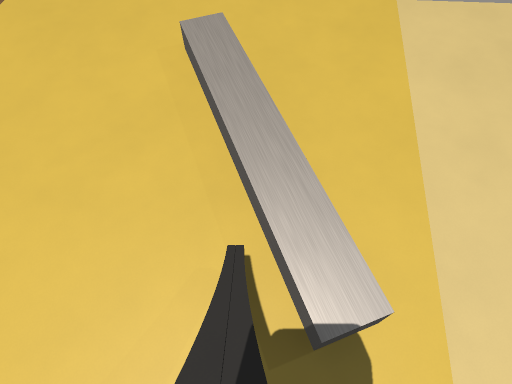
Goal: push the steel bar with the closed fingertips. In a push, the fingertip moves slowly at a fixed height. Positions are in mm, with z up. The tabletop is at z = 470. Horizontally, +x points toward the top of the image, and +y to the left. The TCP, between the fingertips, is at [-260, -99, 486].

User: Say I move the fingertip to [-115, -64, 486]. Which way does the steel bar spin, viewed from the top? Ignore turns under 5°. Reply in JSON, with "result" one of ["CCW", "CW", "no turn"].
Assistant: {"result": "no turn"}
